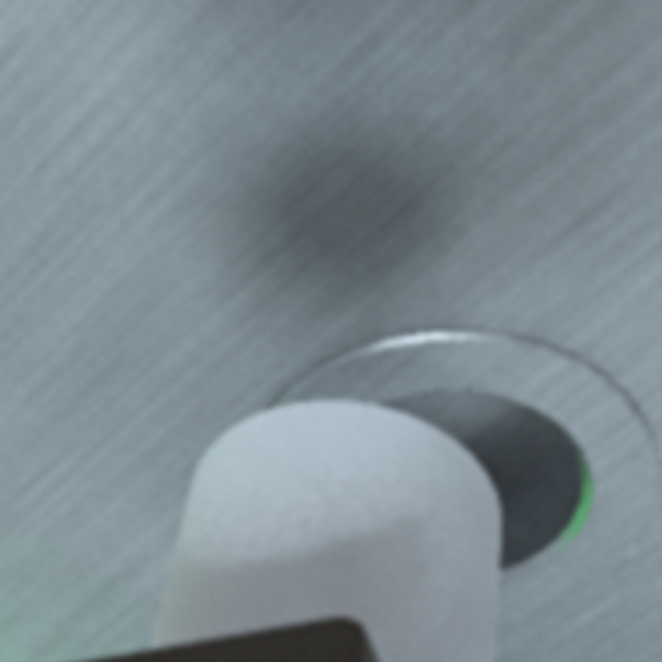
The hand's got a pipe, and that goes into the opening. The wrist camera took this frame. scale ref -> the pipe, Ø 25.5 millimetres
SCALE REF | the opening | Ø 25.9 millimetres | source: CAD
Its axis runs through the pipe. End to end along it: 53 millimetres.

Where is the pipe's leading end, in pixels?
[345, 516]
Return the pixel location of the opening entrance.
[451, 496]
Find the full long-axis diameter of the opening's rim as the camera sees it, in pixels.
265 px
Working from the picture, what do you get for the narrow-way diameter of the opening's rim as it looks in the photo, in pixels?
186 px
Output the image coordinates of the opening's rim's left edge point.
[318, 497]
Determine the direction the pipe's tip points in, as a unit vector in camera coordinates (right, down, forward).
[0.07, -0.66, 0.75]
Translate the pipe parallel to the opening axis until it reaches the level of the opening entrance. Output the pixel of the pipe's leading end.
[350, 362]
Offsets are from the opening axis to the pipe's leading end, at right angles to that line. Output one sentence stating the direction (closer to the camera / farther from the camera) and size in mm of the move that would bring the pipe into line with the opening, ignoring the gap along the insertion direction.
Move it 17 mm farther from the camera.
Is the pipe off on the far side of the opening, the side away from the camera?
No
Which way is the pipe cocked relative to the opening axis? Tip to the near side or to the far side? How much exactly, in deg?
0°
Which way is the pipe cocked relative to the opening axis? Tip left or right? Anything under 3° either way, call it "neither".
Right
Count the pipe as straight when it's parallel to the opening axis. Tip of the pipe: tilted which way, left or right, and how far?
5° to the right
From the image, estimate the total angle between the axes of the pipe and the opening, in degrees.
5°
